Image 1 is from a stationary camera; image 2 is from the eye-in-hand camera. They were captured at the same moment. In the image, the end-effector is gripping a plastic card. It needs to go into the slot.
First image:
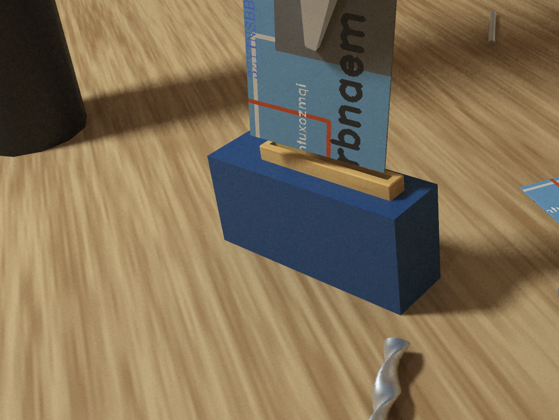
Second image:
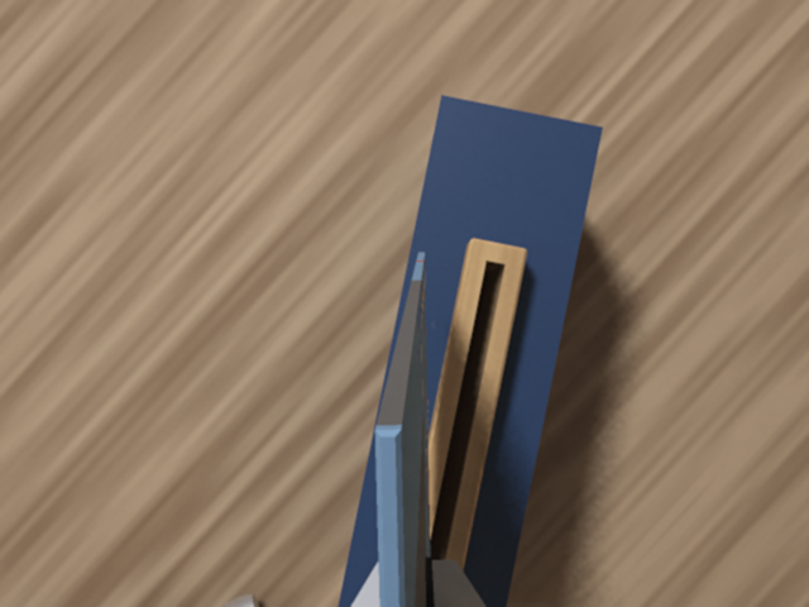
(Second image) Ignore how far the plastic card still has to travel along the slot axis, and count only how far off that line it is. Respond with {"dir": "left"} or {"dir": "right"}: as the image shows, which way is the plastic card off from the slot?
{"dir": "left"}

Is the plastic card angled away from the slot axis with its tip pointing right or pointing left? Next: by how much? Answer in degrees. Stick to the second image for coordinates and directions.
Right, 1 deg

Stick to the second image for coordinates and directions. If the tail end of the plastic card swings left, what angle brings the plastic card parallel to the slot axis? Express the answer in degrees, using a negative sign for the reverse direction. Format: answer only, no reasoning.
-1

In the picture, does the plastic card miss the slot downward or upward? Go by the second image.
It misses upward in the picture.

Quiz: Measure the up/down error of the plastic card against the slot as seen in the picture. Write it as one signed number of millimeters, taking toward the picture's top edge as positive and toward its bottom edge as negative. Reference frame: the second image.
+1.6 mm

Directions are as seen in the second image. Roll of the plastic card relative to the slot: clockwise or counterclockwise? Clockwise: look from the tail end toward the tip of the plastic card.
Counterclockwise

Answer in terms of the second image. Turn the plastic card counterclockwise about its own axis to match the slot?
No

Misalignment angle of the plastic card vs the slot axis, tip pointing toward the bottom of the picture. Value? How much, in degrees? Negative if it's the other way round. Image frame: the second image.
-8
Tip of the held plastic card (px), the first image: (315, 153)
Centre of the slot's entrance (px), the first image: (327, 159)
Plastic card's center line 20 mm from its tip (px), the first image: (315, 104)
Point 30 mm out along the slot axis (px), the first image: (318, 83)
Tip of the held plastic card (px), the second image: (425, 438)
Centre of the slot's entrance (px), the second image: (459, 444)
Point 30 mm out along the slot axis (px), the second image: (474, 489)
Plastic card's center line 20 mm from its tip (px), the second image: (423, 488)
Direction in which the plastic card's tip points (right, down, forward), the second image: [0.03, -0.13, 0.99]
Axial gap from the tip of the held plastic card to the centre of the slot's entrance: 5.0 mm
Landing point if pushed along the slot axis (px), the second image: (424, 433)
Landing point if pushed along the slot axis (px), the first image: (316, 165)

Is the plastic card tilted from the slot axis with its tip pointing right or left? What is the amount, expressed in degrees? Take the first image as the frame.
Left, 6 deg

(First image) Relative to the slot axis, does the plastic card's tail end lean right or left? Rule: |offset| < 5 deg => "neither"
Right
